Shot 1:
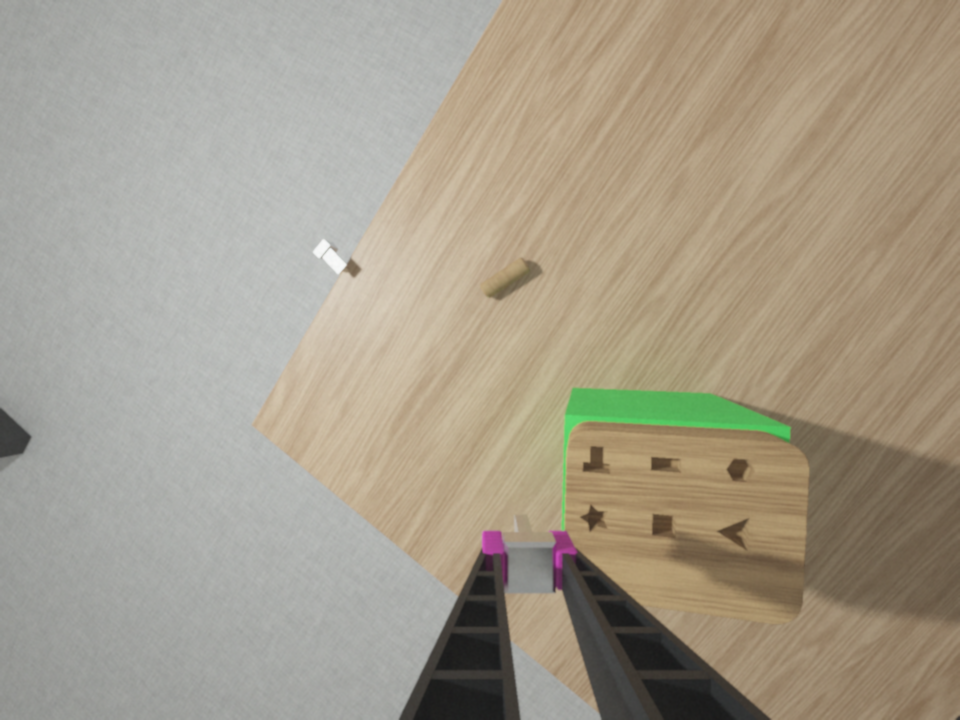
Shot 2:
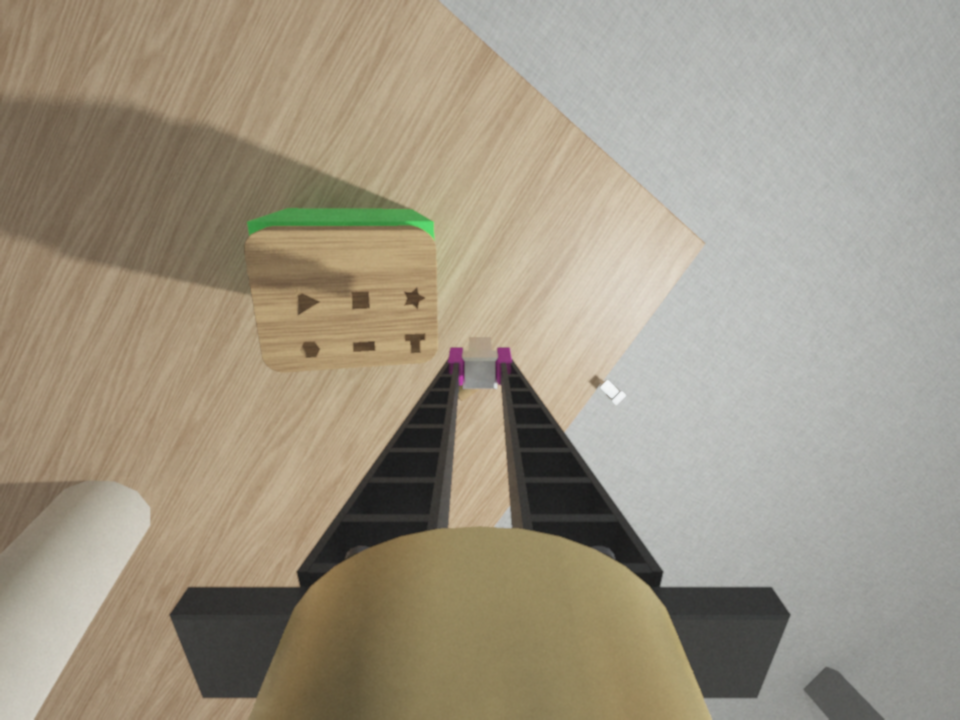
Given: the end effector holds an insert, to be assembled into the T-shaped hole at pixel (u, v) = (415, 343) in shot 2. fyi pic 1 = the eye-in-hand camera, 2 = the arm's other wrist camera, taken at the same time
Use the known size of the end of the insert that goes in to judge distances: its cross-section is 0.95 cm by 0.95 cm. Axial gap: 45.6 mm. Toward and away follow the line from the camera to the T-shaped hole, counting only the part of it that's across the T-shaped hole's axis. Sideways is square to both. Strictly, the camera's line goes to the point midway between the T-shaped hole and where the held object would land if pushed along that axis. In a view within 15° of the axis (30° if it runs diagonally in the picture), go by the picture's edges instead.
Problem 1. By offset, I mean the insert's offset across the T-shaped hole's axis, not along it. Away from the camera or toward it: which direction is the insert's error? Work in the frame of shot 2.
Toward the camera.
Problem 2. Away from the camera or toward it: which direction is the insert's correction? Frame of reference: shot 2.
Away from the camera.
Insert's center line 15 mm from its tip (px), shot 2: (479, 361)
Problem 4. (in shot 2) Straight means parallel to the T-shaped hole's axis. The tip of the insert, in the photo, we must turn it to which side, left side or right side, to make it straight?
left
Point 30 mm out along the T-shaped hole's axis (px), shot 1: (598, 482)
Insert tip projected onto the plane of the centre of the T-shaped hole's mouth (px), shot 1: (536, 484)
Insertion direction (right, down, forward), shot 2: [-0.23, -0.36, 0.91]
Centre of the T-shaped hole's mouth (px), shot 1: (596, 459)
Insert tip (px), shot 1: (520, 529)
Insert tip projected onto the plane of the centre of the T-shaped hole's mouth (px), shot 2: (460, 318)
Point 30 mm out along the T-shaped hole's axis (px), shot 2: (421, 364)
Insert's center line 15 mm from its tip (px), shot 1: (525, 548)
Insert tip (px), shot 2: (479, 347)
